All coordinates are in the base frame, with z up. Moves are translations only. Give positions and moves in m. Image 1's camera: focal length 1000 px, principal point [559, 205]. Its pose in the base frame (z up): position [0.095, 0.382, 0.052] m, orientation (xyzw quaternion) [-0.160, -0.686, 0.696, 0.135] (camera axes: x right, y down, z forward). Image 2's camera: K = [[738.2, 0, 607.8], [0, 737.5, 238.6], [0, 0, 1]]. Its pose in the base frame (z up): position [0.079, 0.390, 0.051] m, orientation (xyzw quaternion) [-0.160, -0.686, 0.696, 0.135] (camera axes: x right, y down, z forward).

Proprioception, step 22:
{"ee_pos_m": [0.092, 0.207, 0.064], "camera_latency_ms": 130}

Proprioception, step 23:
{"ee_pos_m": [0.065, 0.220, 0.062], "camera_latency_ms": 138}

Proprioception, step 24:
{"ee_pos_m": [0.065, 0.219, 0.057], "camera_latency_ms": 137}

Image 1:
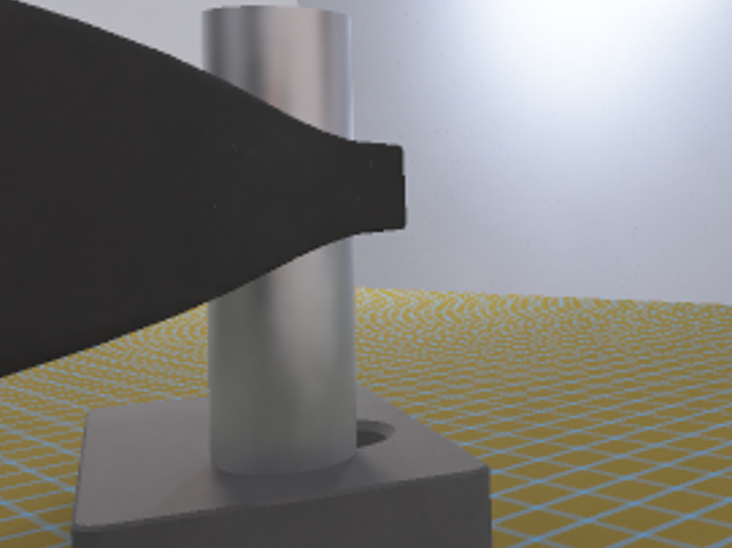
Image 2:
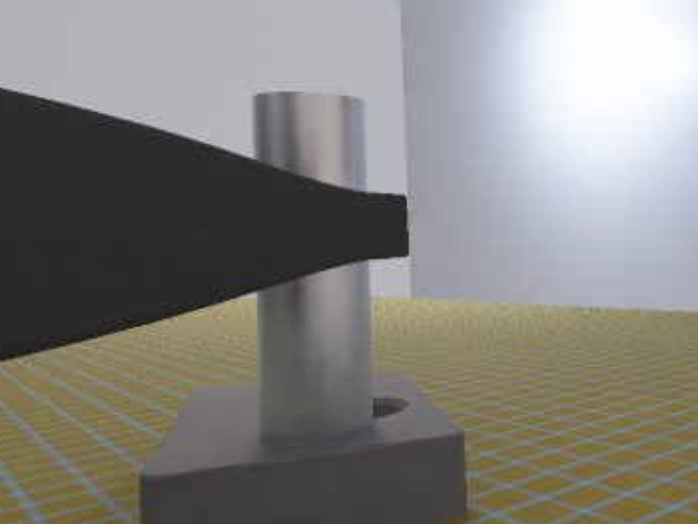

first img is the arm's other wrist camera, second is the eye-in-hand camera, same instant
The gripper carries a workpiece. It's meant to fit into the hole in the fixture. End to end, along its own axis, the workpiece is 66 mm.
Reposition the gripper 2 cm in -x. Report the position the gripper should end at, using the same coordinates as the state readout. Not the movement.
[0.045, 0.219, 0.057]
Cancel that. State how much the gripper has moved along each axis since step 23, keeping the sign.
[0.000, -0.001, -0.005]
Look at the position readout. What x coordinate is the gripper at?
0.065
